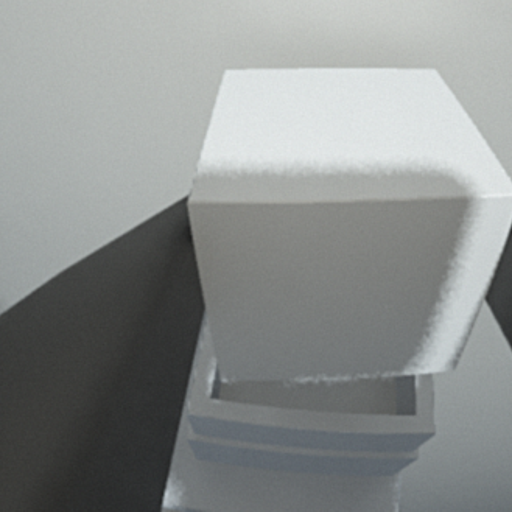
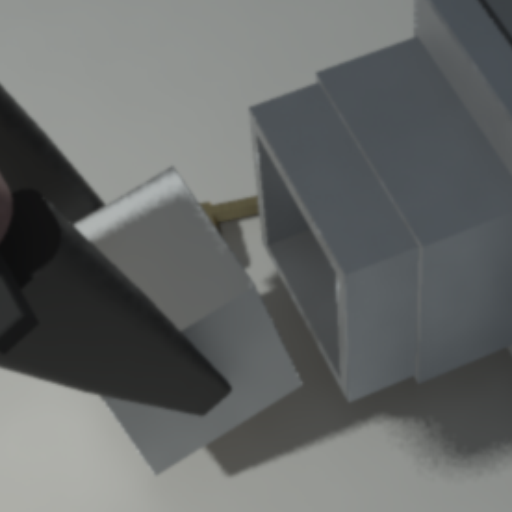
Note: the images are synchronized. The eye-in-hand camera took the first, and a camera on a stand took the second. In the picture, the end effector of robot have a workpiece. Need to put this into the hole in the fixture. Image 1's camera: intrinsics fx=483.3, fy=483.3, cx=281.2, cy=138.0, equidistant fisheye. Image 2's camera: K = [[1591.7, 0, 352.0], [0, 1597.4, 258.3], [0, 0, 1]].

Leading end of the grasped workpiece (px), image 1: (332, 293)
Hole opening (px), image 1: (320, 322)
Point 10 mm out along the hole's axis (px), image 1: (325, 304)
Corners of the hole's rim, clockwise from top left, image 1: (240, 237), (407, 254), (416, 415), (210, 398)
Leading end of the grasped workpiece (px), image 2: (238, 276)
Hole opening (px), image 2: (299, 258)
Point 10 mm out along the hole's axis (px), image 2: (266, 270)
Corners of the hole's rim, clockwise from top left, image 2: (256, 132), (335, 272), (340, 379), (267, 245)
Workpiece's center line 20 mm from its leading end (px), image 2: (178, 313)
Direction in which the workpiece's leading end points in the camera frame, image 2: [0.85, -0.52, 0.13]
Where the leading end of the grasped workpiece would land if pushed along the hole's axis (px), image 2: (297, 253)
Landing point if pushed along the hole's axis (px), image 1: (323, 326)
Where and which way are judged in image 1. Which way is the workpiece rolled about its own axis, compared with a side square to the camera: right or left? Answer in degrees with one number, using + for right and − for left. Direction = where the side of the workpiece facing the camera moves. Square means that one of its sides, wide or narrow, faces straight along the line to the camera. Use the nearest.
7
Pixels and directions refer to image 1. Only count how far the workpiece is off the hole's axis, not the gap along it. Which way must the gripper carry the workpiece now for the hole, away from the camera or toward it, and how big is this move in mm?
Away from the camera, 1 mm.
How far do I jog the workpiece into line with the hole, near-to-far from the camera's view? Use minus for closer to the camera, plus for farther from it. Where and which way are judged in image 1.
+1 mm
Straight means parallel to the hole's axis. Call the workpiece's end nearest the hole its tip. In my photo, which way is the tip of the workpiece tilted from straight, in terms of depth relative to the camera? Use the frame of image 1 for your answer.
Toward the camera
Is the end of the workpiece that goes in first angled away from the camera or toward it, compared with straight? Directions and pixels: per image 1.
toward
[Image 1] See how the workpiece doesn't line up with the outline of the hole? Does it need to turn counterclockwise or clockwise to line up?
clockwise
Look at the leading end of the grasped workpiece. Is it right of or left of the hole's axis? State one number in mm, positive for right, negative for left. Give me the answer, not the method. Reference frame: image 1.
1
